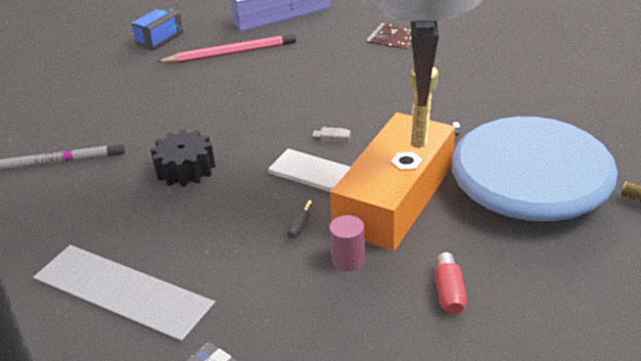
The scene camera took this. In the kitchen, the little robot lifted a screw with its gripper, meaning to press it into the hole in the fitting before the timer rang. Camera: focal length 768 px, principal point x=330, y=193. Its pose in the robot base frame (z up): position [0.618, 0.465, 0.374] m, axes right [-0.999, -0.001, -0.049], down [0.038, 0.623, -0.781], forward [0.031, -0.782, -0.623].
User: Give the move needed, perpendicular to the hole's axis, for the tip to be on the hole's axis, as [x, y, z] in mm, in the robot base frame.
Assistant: [8.2, 0.2, 0.0]
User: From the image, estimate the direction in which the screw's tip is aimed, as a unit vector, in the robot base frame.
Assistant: [0.06, 0.04, -1.00]
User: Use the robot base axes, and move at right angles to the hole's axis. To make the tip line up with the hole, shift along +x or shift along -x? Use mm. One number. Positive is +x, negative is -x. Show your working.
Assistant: Move right ≈ -8.1 mm, along [-1.00, 0.10, 0.00]
Move to the far side ≈ -0.9 mm, along [-0.10, -1.00, 0.00]
x: -8.1 × -1.0 + -0.9 × -0.1 = 8.2 mm
Final answer: 8.2
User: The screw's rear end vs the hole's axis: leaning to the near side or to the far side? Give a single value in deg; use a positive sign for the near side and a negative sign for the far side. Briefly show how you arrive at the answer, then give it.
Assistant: If it were straight, the screw would be seen about 55° from end-on
It's seen about 58° from end-on
Its rear end leans 58 - 55 = 3° to the far side, so its tip points to the near side
Final answer: -3
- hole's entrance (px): x=406, y=160
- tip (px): x=418, y=144
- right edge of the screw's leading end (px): x=426, y=145
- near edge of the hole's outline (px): x=406, y=165
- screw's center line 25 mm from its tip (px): x=420, y=114
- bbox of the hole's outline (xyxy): [398, 155, 414, 165]
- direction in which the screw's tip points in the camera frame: [-0.01, 0.80, 0.59]
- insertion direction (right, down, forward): [0.05, 0.78, 0.62]
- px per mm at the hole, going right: 1.4
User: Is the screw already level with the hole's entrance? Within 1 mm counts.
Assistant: no
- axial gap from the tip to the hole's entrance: 13.5 mm
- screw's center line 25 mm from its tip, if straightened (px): x=418, y=115
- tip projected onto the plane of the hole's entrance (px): x=417, y=159
